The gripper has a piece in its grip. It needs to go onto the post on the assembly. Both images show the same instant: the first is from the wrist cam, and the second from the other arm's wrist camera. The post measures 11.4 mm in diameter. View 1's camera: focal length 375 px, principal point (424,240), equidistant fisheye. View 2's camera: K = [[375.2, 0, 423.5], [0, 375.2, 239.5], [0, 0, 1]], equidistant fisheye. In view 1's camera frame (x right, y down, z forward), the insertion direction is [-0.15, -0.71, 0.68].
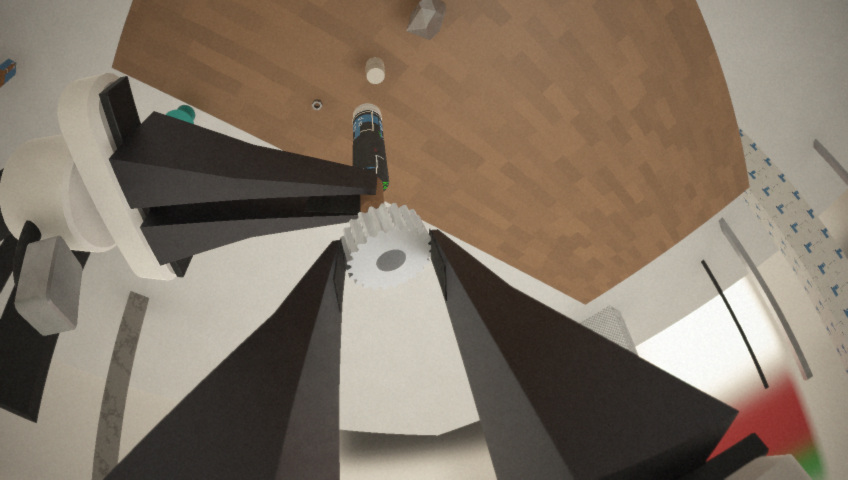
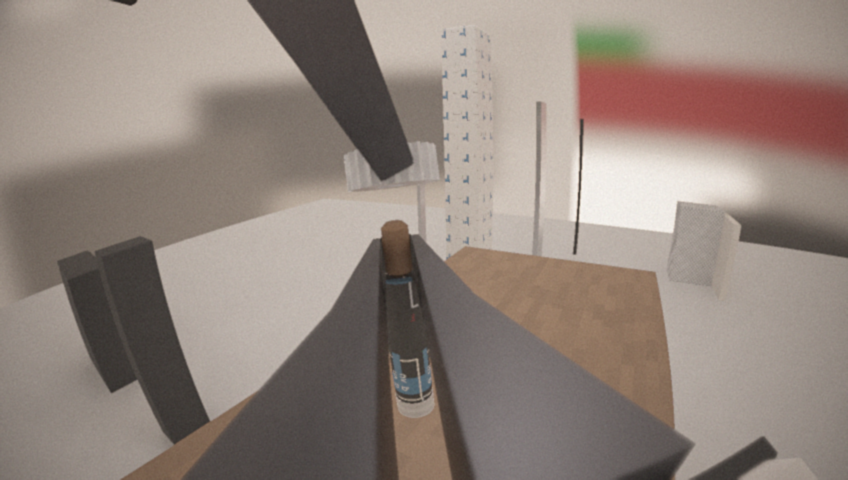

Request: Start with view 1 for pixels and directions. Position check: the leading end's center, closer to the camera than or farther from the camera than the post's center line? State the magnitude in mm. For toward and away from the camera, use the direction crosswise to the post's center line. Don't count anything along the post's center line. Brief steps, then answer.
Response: View 1: leading end at (381,236), post at (373,212)
View 2: leading end at (393,185), post at (393,222)
Let g be the gap along the axis, d the offset away from view 1's camera, and s the offset to the right in view 1
s ≈ 2.8 mm
In view 1 it looks 10.7 mm out along the axis: 0.66 g + 0.75 d - 0.01 s = 10.7
In view 2 it looks 14.5 mm out along the axis: 0.97 g + 0.02 d + 0.24 s = 14.5
Solving: g = 14.2 mm, d = 1.8 mm
Answer: Farther, 1.8 mm
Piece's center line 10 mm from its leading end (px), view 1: (388,253)
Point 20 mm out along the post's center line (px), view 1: (375,244)
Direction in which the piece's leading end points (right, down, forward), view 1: [-0.34, -0.68, 0.65]
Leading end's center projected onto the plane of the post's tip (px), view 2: (397,219)
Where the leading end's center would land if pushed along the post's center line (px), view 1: (379,215)
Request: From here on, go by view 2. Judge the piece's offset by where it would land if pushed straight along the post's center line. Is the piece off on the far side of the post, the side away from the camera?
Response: Yes
